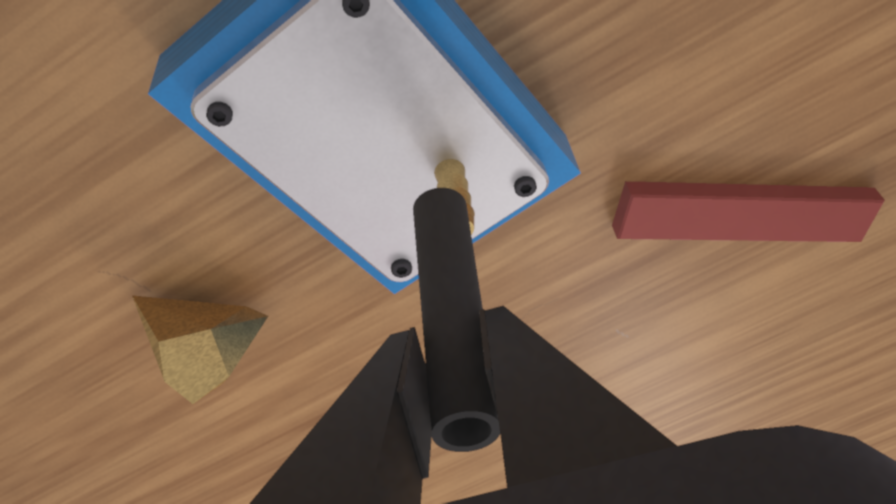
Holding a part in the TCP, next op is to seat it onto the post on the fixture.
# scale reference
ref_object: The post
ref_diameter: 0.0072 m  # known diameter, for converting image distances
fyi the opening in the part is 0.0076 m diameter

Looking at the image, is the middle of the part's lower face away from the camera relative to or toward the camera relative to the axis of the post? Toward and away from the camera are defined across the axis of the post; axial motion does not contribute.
toward
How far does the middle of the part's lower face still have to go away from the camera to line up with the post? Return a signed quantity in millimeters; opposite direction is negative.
11.5
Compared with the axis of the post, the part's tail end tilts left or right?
left
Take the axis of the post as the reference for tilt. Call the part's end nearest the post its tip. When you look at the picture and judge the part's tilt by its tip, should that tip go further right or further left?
The tip should go further left.
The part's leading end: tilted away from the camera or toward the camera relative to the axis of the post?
toward
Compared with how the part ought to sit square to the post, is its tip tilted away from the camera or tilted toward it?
Toward it
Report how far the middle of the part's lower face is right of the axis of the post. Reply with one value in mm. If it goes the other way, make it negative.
-3.4
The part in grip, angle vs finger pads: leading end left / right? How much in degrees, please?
right, 3 degrees
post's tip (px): x=461, y=229
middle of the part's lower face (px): x=439, y=207
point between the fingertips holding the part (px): x=456, y=353
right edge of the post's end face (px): x=474, y=227
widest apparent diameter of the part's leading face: 54 px
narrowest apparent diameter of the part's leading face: 41 px
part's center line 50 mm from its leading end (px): x=464, y=418
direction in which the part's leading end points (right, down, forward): [-0.09, -0.69, 0.72]
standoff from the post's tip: 5.7 mm
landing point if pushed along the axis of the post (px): x=436, y=190
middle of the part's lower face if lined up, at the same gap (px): x=464, y=247
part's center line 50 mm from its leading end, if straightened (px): x=474, y=410
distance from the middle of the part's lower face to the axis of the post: 12.0 mm
